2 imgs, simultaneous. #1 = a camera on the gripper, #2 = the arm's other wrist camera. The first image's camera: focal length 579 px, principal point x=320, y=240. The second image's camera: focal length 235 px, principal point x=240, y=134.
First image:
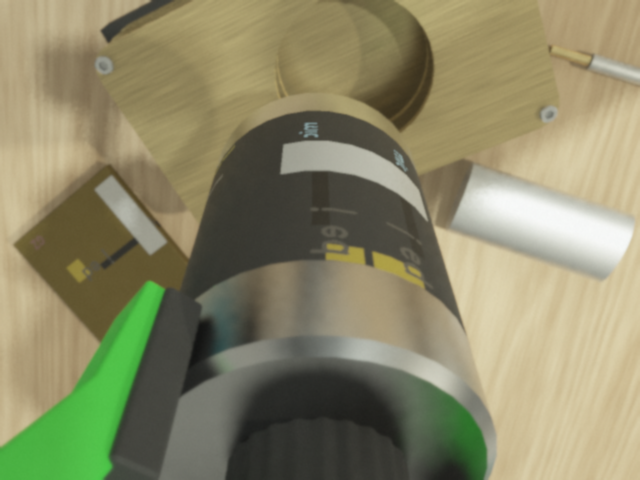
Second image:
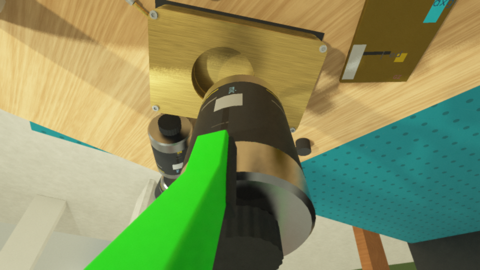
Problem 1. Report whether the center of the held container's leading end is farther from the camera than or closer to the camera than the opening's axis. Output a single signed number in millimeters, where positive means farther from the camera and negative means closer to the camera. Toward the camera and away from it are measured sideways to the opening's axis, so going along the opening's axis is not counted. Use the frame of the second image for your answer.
-2
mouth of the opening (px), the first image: x=354, y=76
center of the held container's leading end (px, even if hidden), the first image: x=316, y=185
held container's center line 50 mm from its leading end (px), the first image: x=316, y=294
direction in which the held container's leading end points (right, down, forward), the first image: [-0.01, -0.57, 0.82]
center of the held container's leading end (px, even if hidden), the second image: x=241, y=112
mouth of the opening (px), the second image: x=222, y=79
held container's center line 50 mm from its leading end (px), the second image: x=241, y=156
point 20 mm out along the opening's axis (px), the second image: x=221, y=87
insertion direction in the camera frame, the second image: [0.00, -0.57, 0.82]
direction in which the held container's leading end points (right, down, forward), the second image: [0.01, -0.57, 0.82]
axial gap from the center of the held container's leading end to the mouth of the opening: 65 mm
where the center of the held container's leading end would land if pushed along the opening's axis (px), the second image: x=241, y=78
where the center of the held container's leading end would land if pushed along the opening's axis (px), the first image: x=317, y=103

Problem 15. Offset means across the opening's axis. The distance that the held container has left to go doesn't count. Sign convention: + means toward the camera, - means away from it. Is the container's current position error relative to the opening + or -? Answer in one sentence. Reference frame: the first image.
The error is -.

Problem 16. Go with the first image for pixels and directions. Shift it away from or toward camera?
Toward

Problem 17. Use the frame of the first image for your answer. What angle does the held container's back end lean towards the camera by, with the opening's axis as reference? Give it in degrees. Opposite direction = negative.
0

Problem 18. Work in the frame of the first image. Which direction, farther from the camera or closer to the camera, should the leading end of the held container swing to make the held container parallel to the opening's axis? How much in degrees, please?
0 deg
